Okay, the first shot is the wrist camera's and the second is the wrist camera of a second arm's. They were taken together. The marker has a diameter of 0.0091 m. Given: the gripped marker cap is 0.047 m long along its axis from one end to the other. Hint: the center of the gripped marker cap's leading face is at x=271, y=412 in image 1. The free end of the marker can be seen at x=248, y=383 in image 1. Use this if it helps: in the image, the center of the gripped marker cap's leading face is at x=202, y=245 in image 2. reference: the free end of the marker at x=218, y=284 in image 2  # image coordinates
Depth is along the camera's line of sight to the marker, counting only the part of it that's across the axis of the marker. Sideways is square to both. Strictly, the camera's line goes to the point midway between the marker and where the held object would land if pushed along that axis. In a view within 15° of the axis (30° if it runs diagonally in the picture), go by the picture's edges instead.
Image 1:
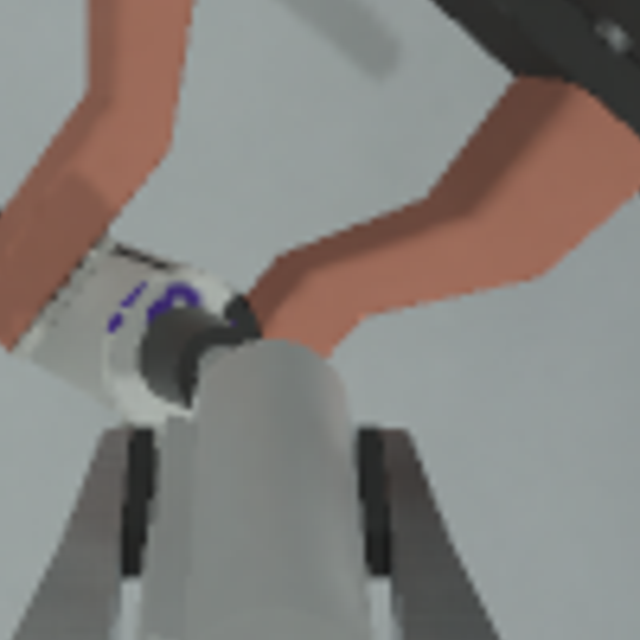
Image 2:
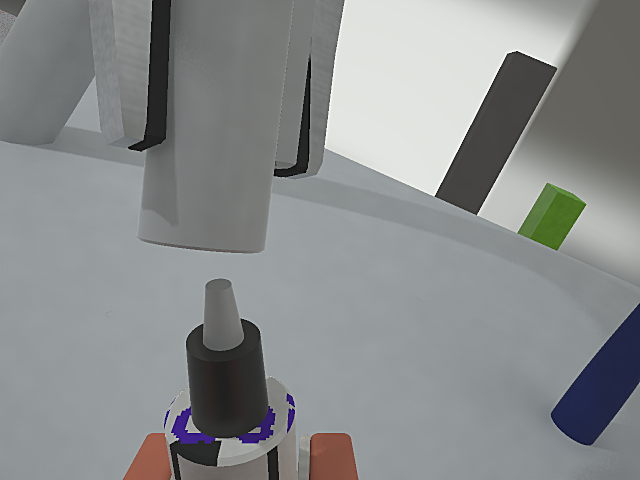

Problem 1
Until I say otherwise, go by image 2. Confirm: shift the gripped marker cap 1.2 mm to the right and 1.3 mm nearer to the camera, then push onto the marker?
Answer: Not yet. Tilt the gripped marker cap's back end 12.1° to the left and 20.0° nearer to the camera, pivoting on its leading end. Then make that move, and guide it straight on.
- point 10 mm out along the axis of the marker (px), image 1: x=290, y=403
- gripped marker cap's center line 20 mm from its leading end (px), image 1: x=272, y=517
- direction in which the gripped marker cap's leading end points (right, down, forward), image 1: [0.00, -0.26, 0.97]
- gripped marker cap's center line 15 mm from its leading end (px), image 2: x=218, y=102
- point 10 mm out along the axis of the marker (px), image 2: x=209, y=195
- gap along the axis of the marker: 4.2 mm
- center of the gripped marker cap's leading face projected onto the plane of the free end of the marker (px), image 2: x=206, y=280
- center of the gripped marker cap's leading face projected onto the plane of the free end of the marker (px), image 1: x=254, y=404
